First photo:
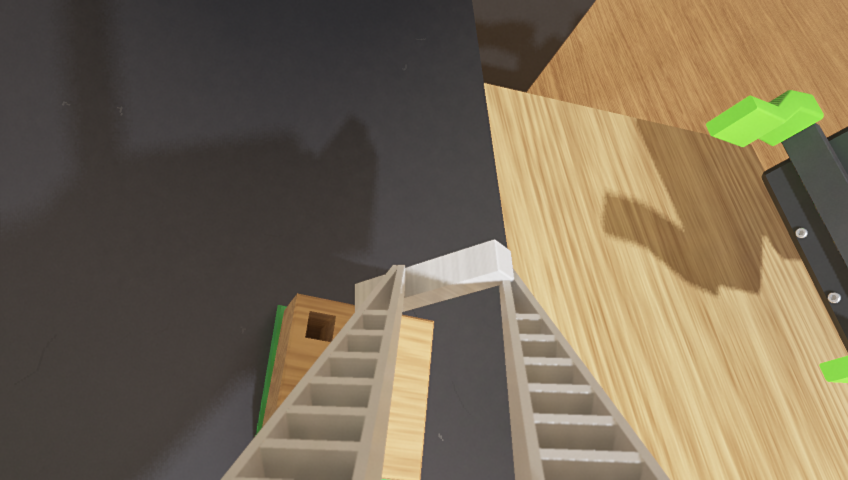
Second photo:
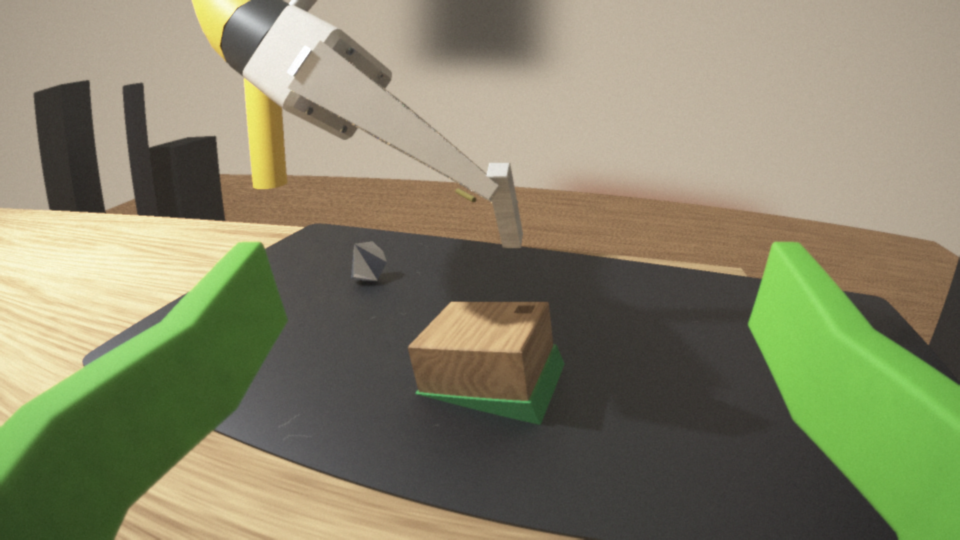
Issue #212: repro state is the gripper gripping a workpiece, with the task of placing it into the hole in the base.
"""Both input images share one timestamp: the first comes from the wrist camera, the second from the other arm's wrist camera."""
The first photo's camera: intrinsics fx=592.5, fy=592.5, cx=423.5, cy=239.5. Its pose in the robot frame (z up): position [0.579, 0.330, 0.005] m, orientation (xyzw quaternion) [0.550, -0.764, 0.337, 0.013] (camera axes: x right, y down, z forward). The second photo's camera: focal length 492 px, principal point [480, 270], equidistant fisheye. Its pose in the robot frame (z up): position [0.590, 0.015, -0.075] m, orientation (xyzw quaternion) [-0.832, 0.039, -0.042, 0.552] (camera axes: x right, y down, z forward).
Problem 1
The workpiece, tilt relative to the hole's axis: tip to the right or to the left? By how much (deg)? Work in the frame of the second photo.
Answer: Right, 2°

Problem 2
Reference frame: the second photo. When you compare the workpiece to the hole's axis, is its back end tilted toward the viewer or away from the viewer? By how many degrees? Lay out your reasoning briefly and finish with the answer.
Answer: If it were straight, the workpiece would be seen about 74° from end-on
It's seen about 40° from end-on
Its back end leans 74 - 40 = 34° toward the viewer, so its tip points away from the viewer
Answer: Toward, 34°

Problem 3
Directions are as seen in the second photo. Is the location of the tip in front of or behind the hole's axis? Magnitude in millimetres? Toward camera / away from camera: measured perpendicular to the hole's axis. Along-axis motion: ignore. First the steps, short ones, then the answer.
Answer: The second photo: tip at [513, 241], hole at [524, 309]
The first photo: tip at [363, 302], hole at [320, 326]
Let g be the gap along the axis, d the offset away from the second photo's camera, and s the offset to the right in the second photo
s ≈ -1.3 mm
In the second photo it looks 35.3 mm out along the axis: 0.91 g + 0.41 d = 35.3
In the first photo it looks 14.9 mm out along the axis: 0.3 g - 0.8 d + 0.52 s = 14.9
Solving: g = 40.7 mm, d = -4.2 mm
Answer: In front, 4.2 mm
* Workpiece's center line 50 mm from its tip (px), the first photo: [504, 260]
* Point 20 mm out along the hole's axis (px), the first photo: [334, 314]
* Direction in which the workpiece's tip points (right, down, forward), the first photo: [-0.83, 0.28, 0.48]
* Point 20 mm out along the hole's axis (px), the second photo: [520, 275]
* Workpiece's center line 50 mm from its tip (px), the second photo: [498, 169]
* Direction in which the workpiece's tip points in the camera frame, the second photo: [0.18, 0.58, 0.79]
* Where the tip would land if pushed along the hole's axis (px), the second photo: [522, 312]
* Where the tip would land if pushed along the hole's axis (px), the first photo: [332, 328]
